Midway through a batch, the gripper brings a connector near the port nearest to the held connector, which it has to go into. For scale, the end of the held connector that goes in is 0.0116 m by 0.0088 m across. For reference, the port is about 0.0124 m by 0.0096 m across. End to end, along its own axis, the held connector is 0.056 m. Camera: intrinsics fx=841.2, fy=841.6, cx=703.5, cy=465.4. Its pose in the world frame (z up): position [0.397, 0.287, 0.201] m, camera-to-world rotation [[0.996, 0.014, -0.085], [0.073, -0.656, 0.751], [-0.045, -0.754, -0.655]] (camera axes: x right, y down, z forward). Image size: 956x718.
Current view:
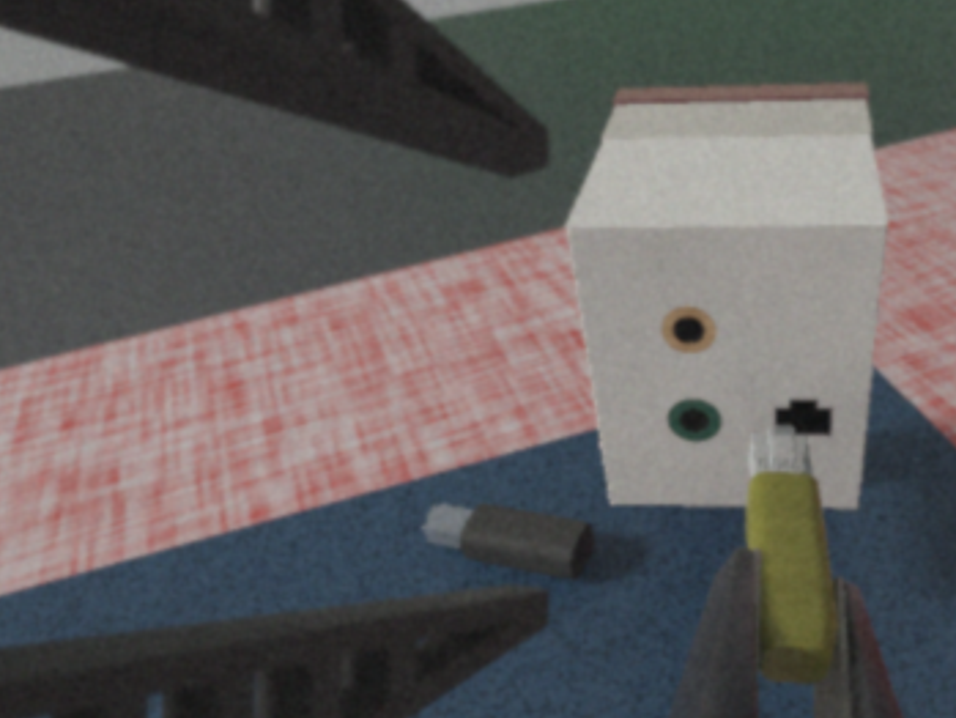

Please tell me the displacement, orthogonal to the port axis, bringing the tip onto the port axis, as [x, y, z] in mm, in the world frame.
[5.4, 0.0, -1.5]
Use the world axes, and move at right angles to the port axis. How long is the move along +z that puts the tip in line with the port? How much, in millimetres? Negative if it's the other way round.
-1
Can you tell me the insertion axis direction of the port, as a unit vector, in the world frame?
[0.00, 1.00, 0.00]
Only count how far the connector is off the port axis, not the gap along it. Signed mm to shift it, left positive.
-5 mm
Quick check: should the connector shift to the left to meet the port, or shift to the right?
It should shift to the right.
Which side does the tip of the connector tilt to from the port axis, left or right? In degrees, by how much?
Left, 3.4°
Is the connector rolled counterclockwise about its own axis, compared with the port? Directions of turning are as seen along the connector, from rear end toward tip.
No
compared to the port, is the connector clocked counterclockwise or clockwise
clockwise
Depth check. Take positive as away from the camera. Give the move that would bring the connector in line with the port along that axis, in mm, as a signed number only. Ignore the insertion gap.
+2
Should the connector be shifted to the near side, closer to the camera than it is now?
No
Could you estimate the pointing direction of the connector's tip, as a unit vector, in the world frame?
[-0.06, 1.00, 0.00]
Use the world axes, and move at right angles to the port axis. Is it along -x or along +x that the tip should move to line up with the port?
+x
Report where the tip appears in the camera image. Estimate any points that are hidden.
(778, 445)
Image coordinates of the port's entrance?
(802, 421)
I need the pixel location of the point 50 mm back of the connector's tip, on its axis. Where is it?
(793, 634)
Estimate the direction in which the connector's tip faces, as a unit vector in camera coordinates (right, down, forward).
[0.01, -0.65, 0.76]
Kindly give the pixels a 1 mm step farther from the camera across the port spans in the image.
3.5
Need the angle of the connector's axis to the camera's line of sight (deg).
39.6°
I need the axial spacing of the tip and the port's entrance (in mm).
10 mm
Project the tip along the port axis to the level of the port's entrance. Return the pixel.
(778, 416)
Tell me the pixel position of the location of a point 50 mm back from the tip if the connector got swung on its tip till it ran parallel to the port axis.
(775, 634)
